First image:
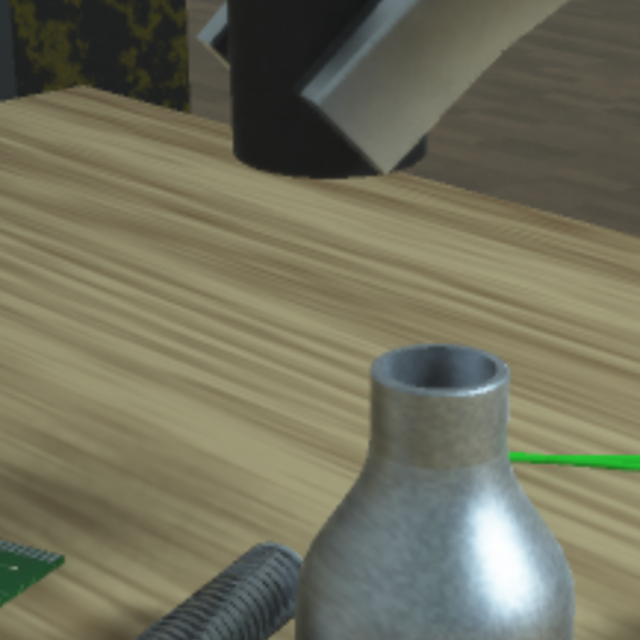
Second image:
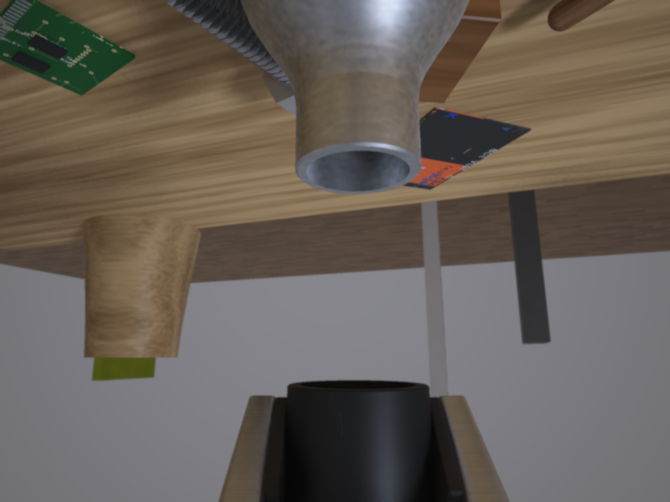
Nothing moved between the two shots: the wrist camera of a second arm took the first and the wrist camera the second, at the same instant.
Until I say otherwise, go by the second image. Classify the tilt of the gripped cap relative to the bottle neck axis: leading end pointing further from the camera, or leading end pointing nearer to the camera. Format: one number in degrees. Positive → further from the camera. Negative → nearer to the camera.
-0.6
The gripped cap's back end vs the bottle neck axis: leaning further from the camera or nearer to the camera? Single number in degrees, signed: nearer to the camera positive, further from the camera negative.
-0.6
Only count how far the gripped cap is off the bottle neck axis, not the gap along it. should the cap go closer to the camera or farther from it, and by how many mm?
closer to the camera, 19.3 mm
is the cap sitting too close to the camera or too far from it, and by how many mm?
too far from the camera, 19.3 mm
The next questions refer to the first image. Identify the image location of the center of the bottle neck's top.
(440, 367)
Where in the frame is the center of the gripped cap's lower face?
(330, 152)
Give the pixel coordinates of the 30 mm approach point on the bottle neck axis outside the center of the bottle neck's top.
(443, 187)
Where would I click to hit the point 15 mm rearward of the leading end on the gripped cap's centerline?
(328, 50)
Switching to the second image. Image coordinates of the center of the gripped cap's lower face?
(357, 384)
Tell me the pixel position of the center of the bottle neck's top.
(357, 173)
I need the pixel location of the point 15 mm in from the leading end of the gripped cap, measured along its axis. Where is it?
(358, 464)
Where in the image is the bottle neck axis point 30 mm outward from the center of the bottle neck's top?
(360, 343)
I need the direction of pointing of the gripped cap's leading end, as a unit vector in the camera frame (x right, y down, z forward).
[0.00, -0.98, 0.22]
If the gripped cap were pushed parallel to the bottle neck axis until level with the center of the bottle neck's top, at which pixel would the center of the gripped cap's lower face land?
(355, 207)
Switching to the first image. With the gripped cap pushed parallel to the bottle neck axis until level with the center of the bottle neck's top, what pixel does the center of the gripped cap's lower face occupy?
(332, 387)
